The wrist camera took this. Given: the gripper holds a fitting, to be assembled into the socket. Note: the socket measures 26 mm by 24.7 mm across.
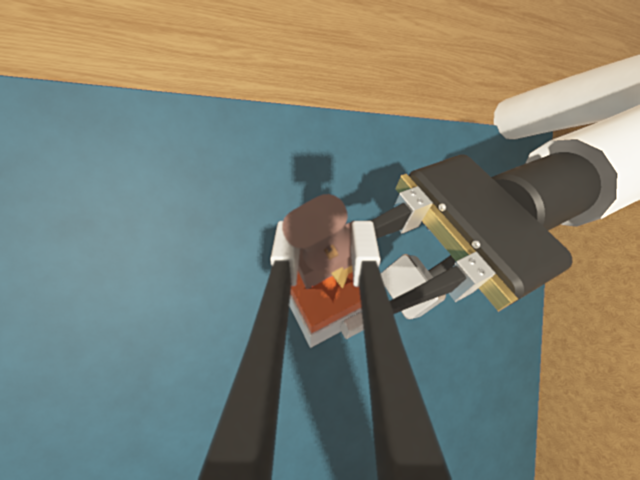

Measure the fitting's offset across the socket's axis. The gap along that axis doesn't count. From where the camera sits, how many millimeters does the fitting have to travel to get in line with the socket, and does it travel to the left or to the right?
4.5 mm, to the left
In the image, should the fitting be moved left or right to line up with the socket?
Left
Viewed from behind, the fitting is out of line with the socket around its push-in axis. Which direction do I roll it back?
Counterclockwise
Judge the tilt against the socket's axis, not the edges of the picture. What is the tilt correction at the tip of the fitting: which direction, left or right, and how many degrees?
Left, 13°
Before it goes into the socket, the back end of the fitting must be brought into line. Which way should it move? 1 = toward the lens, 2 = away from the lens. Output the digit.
2
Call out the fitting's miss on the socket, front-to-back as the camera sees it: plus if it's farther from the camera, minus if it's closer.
-5.5 mm
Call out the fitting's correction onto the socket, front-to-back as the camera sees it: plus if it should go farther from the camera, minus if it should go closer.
+5.5 mm
